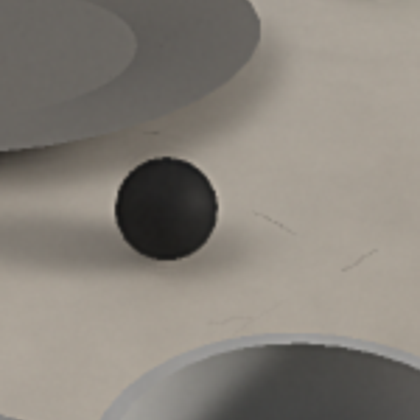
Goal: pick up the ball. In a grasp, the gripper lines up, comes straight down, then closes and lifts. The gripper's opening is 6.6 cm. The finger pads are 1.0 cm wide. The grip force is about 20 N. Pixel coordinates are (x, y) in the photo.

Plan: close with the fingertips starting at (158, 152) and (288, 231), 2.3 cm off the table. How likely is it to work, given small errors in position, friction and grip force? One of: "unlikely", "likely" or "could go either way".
unlikely
